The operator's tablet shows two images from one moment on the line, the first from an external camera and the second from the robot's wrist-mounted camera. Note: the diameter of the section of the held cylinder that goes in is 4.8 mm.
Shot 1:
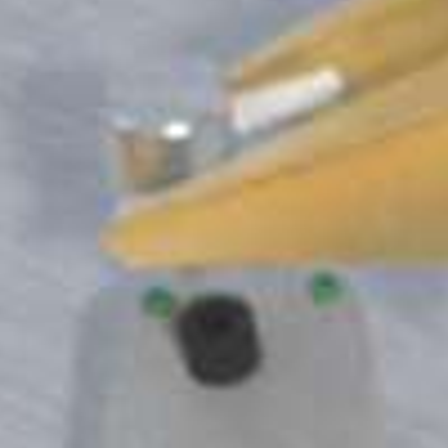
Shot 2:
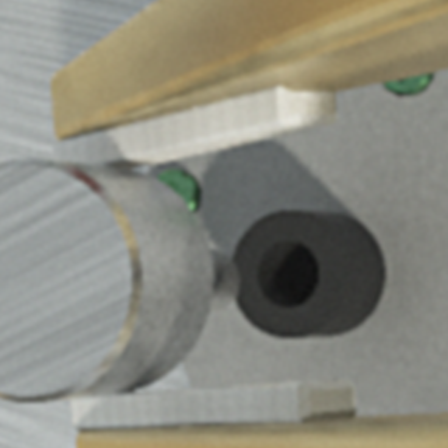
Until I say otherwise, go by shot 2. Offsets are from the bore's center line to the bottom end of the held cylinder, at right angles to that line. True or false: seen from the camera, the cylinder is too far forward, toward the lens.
False
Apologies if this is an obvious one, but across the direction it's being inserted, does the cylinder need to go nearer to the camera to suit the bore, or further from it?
nearer
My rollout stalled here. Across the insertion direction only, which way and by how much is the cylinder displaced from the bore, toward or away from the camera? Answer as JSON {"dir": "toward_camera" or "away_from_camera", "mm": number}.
{"dir": "away_from_camera", "mm": 2}
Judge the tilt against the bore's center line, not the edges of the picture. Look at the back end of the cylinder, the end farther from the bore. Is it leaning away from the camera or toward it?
Toward it
